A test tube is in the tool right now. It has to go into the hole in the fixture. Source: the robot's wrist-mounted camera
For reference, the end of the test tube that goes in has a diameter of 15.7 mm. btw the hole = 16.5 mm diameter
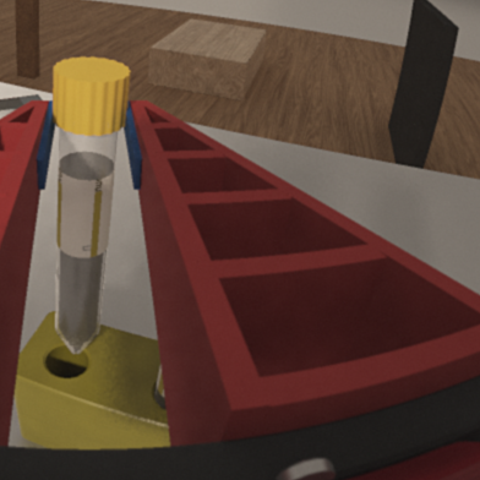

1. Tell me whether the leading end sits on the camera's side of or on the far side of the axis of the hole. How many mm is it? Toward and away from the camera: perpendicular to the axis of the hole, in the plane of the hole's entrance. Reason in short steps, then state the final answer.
Leading end at (76, 350), hole at (67, 359)
Gap along the axis ≈ 6.1 mm
Pushed straight in, it lands at (76, 359)
Its miss has a component of 0.2 px away from the camera
Scale that way ≈ 2.01 px/mm
Offset = 0.2 / 2.01 = 0.1 mm
=> 0.1 mm to the far side
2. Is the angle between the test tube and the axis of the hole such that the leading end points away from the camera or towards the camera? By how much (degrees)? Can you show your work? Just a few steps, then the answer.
If it were straight, the test tube would be seen about 38° from end-on
It's seen about 38° from end-on
Its upper end leans 38 - 38 = 0°
=> 0 degrees
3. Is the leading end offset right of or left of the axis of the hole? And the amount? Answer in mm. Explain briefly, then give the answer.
Leading end at (76, 350), hole at (67, 359)
Gap along the axis ≈ 6.1 mm
Pushed straight in, it lands at (76, 359)
Its miss has a component of 9.0 px right
Scale that way ≈ 2.66 px/mm
Offset = 9.0 / 2.66 = 3.4 mm
=> 3.4 mm right
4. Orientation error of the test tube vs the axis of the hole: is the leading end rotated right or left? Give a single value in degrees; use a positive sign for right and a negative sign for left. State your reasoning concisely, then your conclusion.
Leading end at (76, 350)
50 mm back along its center line: (81, 251)
If it were straight, that would be at (76, 251)
The difference has a component of 5.7 px right
At about 3.24 px/mm, that's 5.7 / 3.24 = 1.8 mm
Its upper end leans asin(1.8 / 50) = 2° that way, so its leading end points left
=> -2
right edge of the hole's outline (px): (89, 359)
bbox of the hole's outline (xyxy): [45, 343, 89, 376]
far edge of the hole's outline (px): (67, 343)
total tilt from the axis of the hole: 2 degrees
